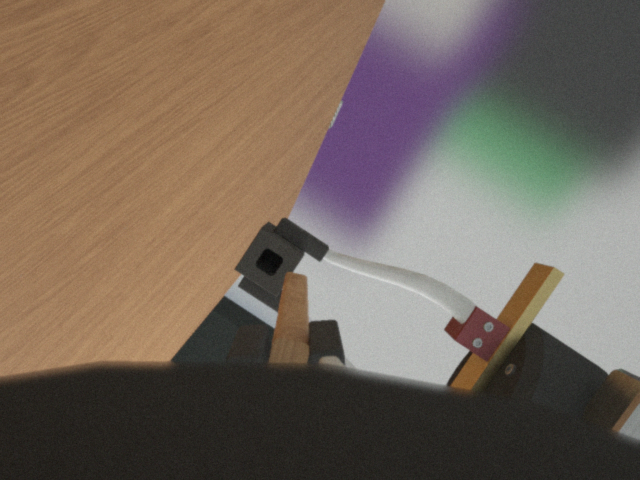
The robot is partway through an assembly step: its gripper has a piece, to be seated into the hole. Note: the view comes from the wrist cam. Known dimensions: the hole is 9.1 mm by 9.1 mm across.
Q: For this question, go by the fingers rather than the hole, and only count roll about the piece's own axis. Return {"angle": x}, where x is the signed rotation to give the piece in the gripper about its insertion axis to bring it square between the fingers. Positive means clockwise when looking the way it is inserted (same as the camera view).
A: {"angle": -17}
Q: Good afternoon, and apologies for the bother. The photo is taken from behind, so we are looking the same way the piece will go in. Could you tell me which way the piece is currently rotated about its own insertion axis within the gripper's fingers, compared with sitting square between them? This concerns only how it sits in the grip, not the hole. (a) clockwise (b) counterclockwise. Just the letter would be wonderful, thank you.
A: a
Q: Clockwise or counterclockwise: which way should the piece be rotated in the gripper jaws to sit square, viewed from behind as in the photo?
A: Counterclockwise
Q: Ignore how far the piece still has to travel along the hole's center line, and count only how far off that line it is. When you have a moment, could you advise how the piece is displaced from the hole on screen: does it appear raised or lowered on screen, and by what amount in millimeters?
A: Lowered, 7.1 mm
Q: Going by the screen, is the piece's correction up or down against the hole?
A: The correction is up on the screen.
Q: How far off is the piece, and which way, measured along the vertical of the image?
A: 7.1 mm toward the bottom
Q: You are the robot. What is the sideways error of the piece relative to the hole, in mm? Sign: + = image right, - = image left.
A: +10.3 mm
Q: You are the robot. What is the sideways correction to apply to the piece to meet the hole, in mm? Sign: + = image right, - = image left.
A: -10.3 mm
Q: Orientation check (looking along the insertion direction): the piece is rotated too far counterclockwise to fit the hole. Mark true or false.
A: True
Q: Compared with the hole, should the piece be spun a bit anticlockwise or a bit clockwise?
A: clockwise
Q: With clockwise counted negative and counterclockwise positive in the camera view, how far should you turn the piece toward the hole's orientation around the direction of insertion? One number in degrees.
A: -20°
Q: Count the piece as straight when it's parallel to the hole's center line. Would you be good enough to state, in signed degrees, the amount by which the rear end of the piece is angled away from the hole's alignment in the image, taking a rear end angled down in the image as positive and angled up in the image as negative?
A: +2°
